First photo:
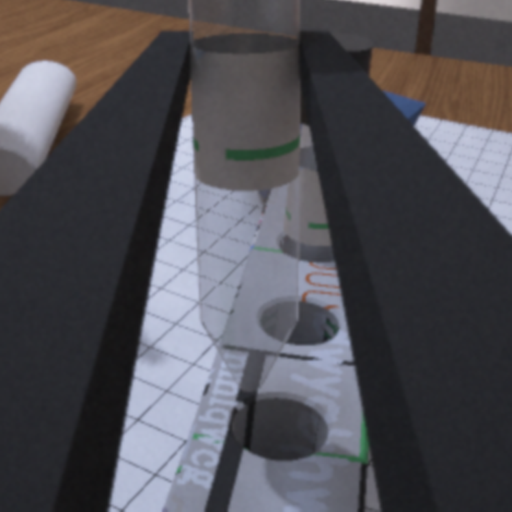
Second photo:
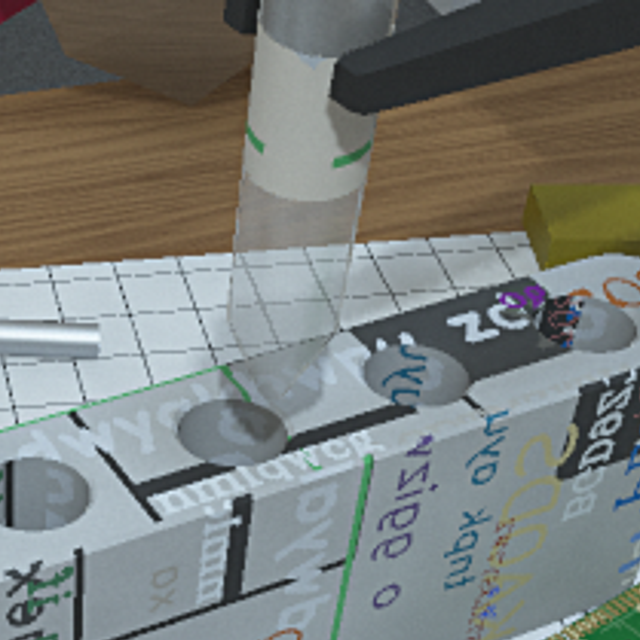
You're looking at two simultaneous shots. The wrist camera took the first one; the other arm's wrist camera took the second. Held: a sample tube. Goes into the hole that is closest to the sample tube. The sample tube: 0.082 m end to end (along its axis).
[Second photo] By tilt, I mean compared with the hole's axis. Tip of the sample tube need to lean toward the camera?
Yes

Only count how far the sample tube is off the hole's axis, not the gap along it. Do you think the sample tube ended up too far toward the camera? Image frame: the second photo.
Yes

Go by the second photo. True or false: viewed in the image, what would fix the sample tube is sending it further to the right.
False
